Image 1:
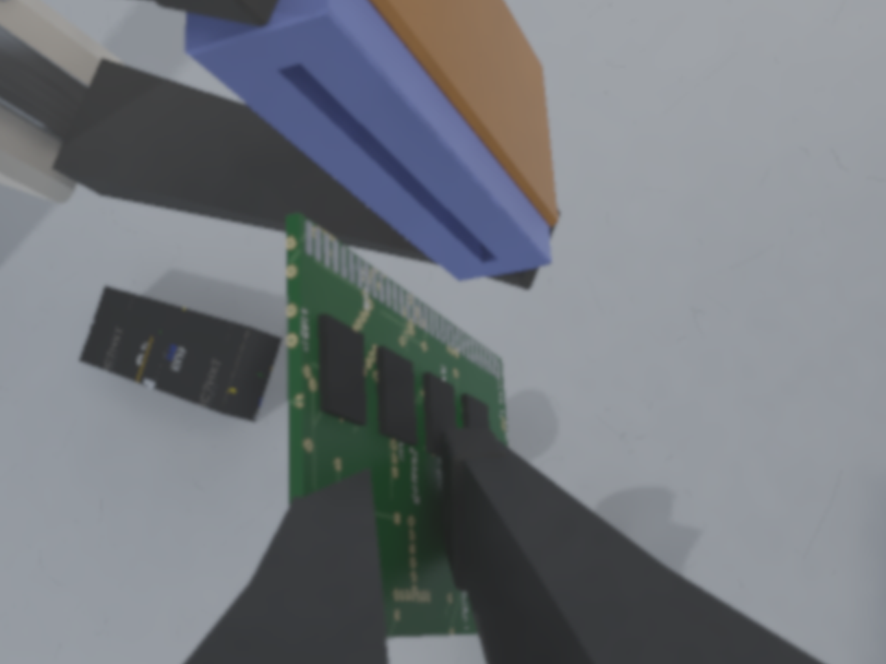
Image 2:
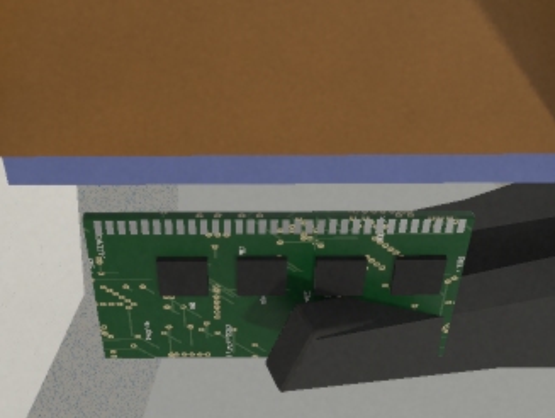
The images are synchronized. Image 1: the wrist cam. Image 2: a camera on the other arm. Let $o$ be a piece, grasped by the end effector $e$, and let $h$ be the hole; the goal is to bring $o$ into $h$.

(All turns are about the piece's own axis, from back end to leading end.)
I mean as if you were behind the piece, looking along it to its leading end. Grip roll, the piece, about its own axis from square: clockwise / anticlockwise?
anticlockwise
